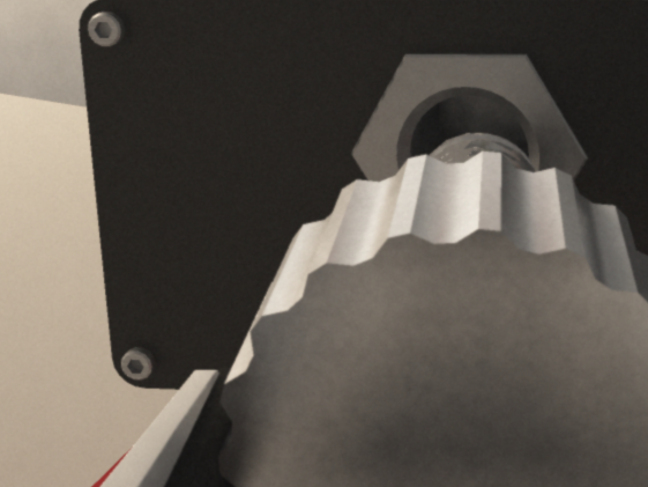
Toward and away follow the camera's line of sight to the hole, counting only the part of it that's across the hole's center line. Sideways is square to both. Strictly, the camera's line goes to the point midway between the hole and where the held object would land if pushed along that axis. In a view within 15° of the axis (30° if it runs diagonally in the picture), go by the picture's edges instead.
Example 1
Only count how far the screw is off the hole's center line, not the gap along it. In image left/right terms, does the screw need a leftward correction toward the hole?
Yes

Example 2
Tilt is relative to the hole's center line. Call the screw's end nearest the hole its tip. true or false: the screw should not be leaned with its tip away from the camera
false

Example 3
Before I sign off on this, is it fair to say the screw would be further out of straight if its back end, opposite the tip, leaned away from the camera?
Yes

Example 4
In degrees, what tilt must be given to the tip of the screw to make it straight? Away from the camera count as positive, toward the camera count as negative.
+2°

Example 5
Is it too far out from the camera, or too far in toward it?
Too far out from the camera, 1 mm.

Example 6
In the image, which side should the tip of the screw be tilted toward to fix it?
Right
